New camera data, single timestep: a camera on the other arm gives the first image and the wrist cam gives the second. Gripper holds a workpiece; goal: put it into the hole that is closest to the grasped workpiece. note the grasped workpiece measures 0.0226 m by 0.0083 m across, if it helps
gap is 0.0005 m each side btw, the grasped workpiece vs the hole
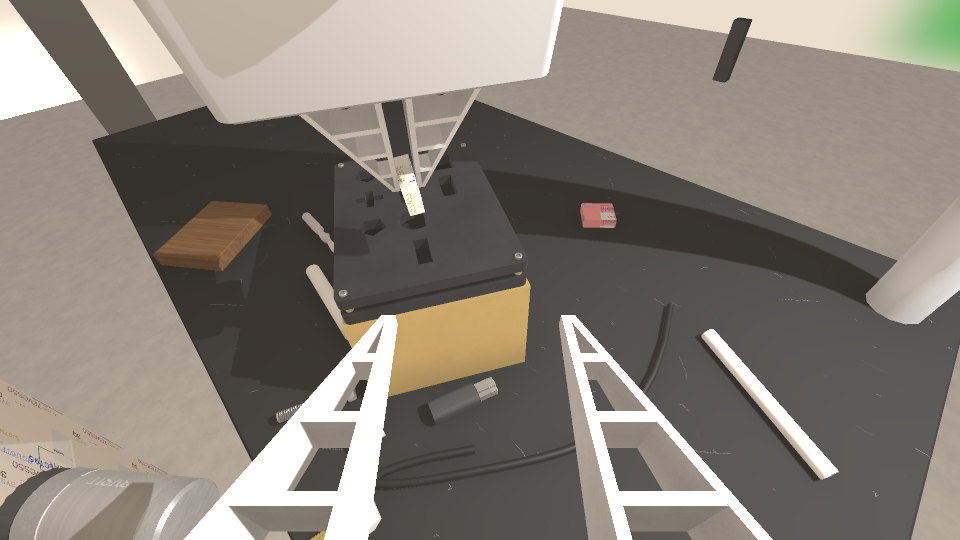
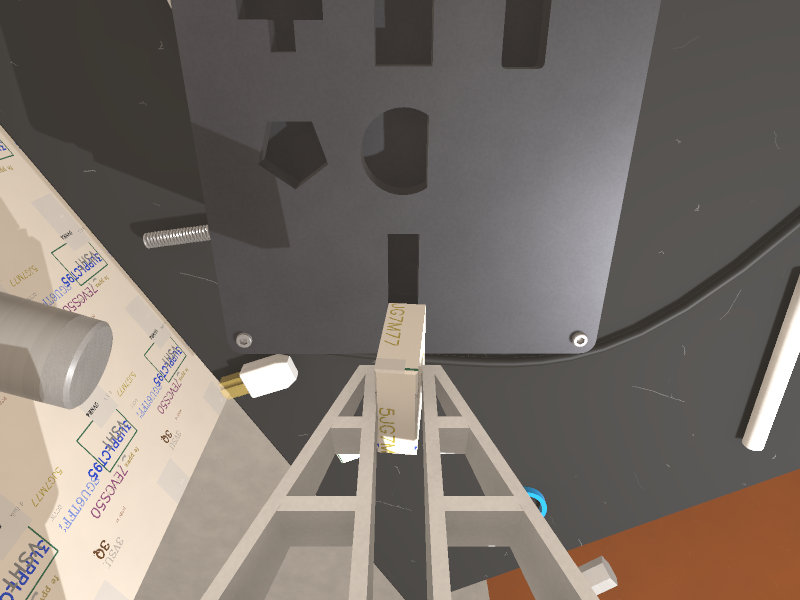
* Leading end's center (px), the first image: (414, 201)
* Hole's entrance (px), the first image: (422, 250)
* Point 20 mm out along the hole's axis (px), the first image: (418, 226)
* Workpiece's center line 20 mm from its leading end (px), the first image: (405, 173)
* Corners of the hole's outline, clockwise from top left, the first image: (413, 240), (427, 237), (433, 261), (418, 264)
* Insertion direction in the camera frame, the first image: [0.04, 0.71, 0.70]
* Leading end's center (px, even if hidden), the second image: (407, 343)
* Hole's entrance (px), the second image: (403, 271)
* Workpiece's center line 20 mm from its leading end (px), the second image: (398, 402)
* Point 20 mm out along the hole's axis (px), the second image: (403, 301)
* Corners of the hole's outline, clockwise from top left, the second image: (387, 234), (419, 234), (418, 306), (387, 306)
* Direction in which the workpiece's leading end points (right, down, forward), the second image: [0.10, -0.54, 0.84]
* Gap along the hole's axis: 38.7 mm
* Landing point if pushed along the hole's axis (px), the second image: (405, 275)
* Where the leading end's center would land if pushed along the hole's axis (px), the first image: (424, 252)

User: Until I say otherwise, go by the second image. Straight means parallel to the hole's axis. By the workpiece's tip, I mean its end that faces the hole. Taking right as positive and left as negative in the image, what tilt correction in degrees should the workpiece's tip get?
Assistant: -6.4°

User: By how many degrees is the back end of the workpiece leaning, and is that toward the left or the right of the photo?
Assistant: 6.4°, toward the left.

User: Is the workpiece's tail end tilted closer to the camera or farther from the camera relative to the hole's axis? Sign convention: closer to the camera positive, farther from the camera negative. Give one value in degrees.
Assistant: -6.0

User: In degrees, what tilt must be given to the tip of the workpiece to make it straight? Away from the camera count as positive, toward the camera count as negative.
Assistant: +6.0°

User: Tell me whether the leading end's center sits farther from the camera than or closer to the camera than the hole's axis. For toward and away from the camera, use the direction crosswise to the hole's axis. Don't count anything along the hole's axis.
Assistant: Farther
